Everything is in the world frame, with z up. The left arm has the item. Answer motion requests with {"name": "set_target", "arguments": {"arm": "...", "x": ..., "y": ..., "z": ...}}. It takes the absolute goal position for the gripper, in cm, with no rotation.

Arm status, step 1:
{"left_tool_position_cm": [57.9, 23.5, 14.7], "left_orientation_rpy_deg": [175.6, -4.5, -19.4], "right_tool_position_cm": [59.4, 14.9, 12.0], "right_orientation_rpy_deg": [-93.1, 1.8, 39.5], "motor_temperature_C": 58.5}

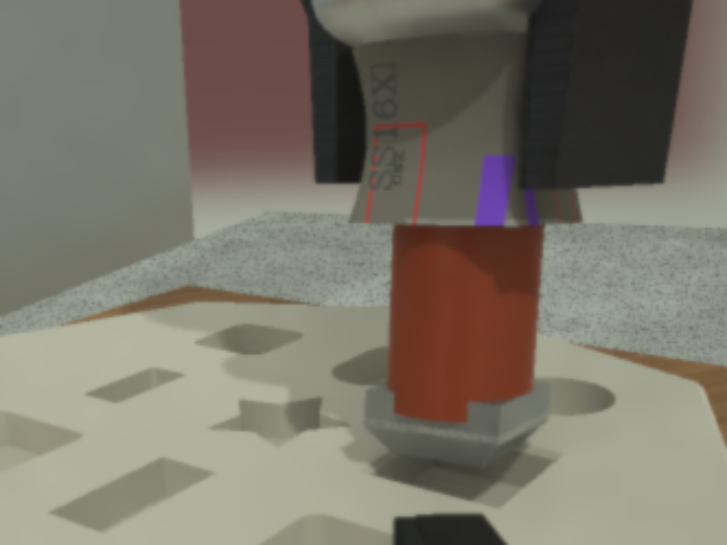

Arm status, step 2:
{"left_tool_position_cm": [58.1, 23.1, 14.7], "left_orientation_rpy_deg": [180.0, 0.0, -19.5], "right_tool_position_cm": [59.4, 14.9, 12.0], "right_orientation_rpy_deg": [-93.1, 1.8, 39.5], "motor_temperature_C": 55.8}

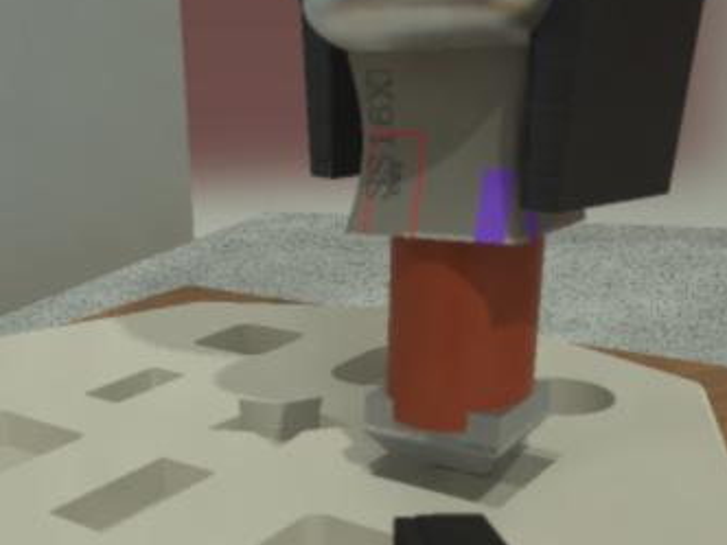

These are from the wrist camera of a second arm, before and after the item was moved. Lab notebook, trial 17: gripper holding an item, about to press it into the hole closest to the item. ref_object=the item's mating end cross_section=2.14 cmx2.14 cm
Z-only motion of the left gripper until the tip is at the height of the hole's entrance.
{"name": "set_target", "arguments": {"arm": "left", "x": 58.1, "y": 23.1, "z": 14.4}}
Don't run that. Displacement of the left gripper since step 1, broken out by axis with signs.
[0.2, -0.4, 0.0]
